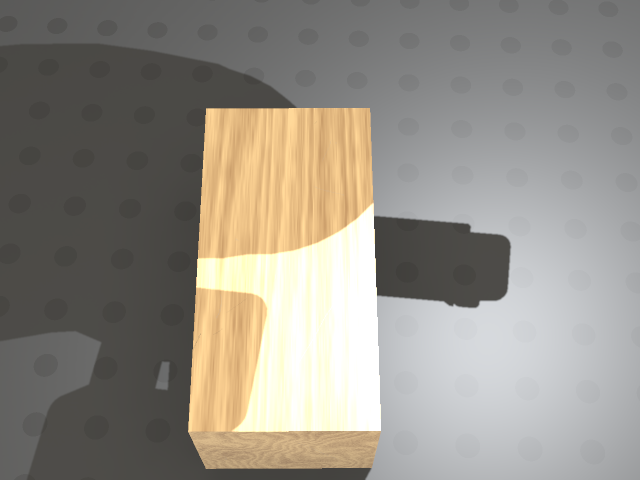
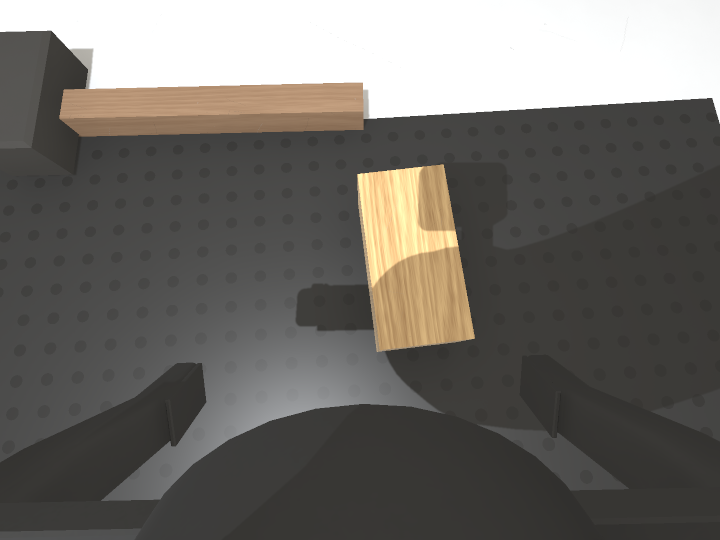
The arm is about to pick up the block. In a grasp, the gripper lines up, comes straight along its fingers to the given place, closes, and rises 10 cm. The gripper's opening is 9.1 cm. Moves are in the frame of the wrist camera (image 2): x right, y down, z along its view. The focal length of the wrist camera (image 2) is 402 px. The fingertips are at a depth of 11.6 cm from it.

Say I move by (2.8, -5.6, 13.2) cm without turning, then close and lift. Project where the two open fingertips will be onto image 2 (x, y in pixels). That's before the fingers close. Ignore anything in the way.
(332, 231) and (480, 227)

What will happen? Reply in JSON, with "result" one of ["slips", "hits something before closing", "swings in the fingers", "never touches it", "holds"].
{"result": "holds"}
